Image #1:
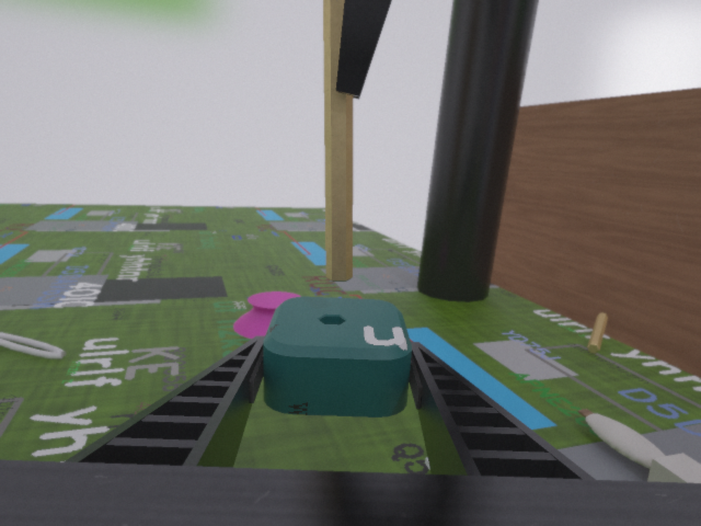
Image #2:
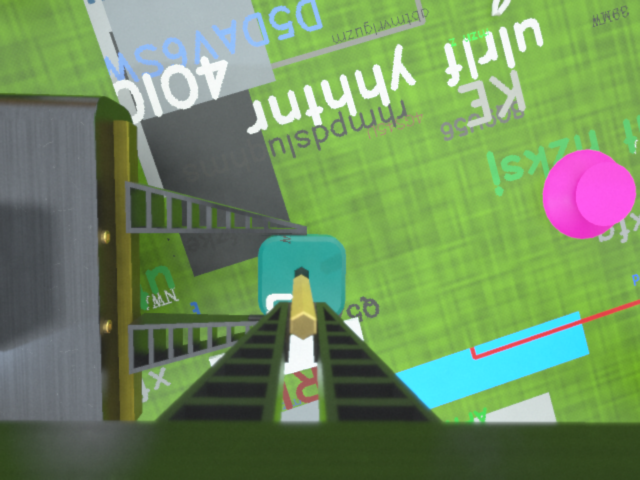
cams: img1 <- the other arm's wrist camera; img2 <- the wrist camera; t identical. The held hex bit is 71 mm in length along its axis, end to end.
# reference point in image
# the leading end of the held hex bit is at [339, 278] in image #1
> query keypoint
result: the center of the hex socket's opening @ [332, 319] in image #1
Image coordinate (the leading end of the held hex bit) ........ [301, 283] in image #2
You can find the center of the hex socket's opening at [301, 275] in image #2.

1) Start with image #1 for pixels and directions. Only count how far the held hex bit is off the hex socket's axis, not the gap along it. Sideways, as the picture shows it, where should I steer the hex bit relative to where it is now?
Further left

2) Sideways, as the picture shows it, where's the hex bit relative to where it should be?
Too far right

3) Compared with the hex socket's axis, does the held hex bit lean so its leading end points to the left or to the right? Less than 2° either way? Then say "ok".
right

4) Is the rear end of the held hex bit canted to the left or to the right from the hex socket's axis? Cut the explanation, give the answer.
left

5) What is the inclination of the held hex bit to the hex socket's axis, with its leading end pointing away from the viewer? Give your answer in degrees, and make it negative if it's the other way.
-0.5
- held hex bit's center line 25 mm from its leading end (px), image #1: [338, 175]
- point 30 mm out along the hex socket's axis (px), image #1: [336, 199]
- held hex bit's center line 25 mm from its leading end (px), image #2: [301, 293]
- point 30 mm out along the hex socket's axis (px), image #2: [301, 289]
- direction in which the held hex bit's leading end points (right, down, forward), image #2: [-0.05, -0.04, 1.00]
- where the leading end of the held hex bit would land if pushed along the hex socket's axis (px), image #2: [301, 278]
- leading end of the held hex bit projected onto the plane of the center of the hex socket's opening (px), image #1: [337, 319]

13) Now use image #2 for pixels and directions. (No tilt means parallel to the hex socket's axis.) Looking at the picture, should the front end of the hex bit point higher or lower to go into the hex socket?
higher
